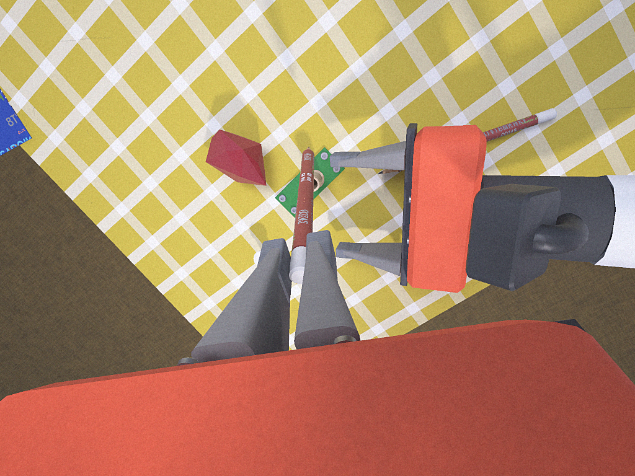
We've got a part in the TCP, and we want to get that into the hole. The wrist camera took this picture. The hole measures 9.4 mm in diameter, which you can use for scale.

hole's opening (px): [311, 184]
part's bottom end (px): [308, 147]
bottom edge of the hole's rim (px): [311, 189]
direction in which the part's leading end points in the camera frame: [0.00, -0.56, 0.83]
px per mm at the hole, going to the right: 1.2
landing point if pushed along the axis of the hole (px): [310, 146]

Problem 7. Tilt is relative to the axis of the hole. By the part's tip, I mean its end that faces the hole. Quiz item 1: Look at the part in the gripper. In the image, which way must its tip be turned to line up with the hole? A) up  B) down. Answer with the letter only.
B

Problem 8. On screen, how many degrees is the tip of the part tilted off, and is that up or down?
17°, up

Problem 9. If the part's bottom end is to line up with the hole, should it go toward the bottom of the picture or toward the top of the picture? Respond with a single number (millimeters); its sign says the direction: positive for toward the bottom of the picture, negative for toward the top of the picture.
+30

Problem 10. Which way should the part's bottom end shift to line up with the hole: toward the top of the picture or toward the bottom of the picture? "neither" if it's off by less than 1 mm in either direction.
down

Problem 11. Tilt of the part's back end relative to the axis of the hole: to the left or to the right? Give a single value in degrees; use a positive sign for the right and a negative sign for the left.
+4

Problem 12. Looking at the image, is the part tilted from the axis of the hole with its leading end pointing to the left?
yes

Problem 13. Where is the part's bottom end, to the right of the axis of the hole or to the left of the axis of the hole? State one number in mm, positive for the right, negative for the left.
-1
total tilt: 17°
